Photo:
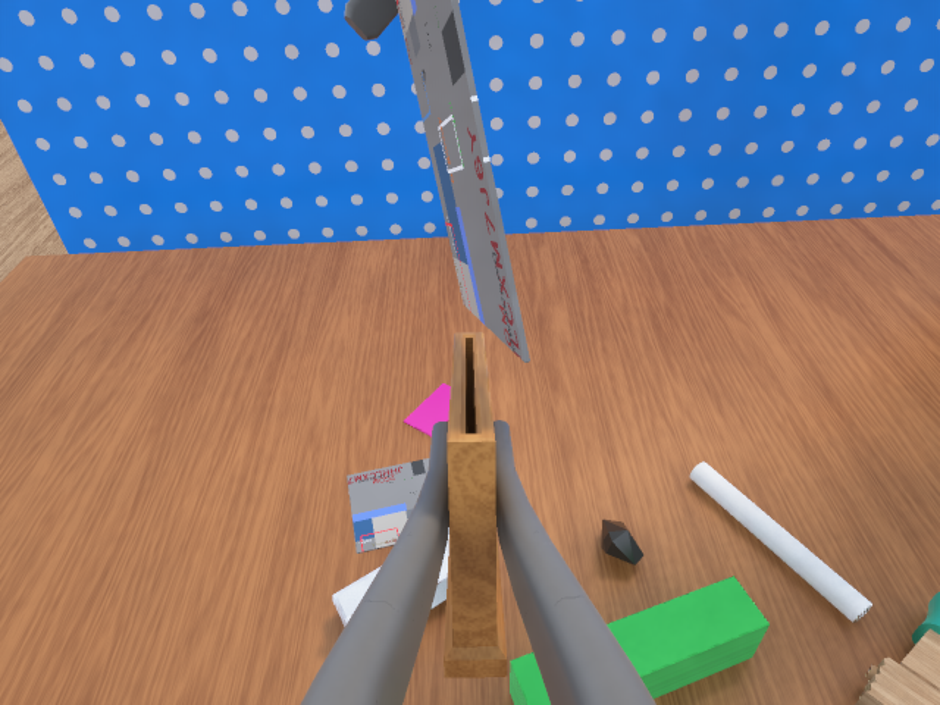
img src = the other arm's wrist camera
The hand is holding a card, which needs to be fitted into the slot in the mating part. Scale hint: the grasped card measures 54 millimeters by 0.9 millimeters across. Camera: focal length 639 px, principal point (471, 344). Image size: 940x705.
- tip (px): (489, 327)
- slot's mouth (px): (469, 372)
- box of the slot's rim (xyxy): [465, 335, 476, 430]
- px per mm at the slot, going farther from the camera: 1.7
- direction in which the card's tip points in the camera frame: [0.21, 0.95, 0.25]
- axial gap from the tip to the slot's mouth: 8.6 mm
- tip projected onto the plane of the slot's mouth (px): (490, 371)
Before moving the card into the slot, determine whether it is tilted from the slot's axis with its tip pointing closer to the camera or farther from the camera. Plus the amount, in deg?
closer, 1°
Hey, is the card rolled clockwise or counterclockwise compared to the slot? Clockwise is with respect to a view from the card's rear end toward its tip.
counterclockwise
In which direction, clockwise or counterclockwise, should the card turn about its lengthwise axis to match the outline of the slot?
clockwise
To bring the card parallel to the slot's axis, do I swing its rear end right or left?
right
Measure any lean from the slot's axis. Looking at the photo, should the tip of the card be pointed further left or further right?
It should be pointed further left.
